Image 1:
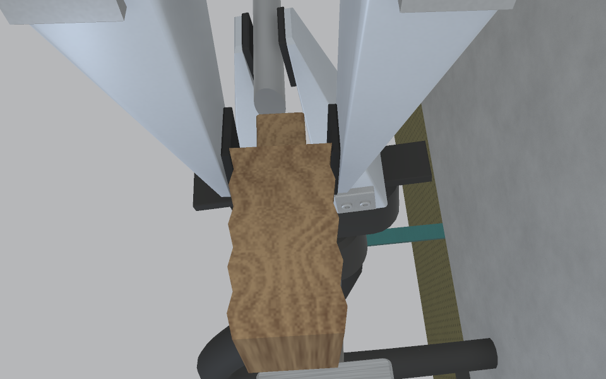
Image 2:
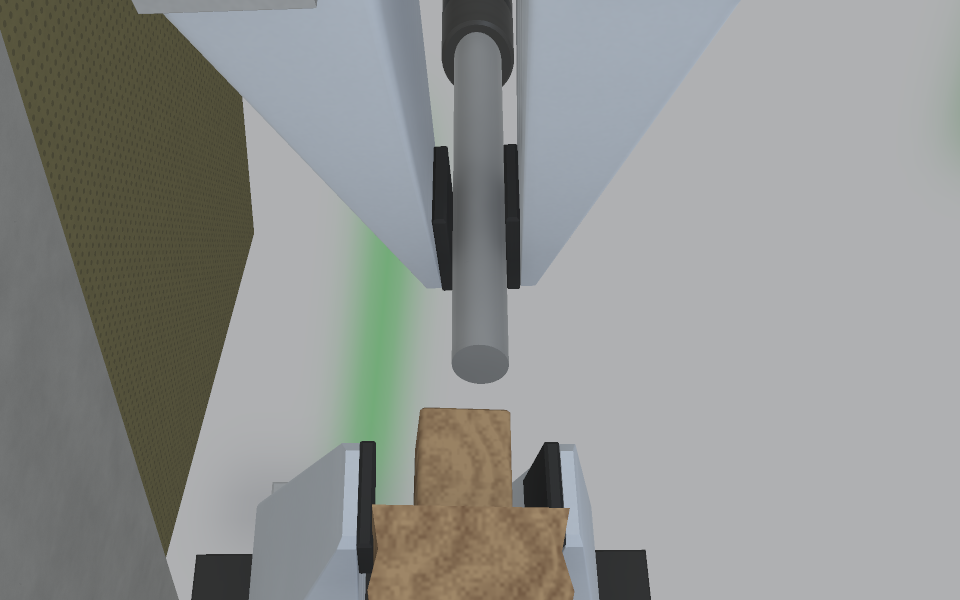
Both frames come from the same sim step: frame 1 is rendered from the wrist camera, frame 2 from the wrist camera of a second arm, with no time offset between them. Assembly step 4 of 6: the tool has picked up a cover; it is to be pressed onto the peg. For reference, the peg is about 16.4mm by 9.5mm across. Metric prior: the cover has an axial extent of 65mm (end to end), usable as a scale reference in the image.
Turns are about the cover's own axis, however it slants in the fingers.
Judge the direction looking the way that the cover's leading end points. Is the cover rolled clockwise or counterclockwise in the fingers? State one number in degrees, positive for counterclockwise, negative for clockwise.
0
